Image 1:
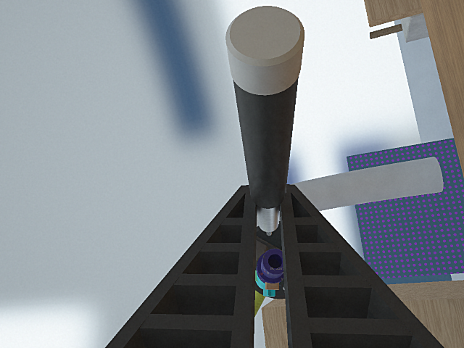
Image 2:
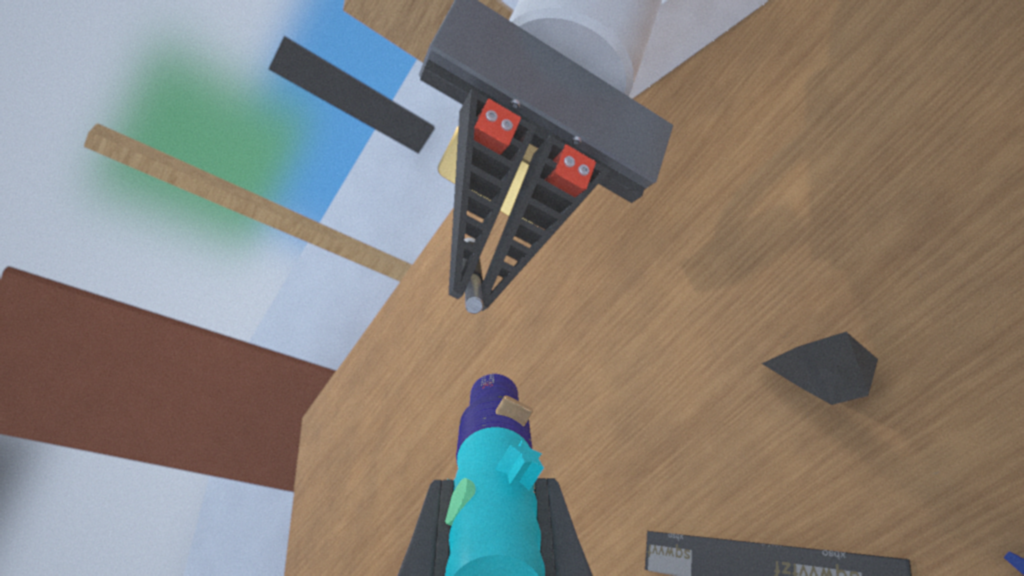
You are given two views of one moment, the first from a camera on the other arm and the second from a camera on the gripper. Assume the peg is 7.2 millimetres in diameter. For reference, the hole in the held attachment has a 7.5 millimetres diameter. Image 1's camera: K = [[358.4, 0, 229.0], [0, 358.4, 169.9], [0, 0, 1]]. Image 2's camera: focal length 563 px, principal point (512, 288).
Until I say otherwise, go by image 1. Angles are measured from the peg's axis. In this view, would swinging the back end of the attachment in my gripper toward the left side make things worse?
Yes
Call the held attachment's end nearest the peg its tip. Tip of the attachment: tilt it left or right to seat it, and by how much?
Left by 4°
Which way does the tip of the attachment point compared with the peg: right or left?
Right
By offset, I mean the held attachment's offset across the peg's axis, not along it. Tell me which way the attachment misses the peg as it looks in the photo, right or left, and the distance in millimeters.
Right, 3.2 millimeters
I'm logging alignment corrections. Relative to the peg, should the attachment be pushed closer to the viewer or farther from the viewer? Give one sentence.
It should be pushed farther from the viewer.
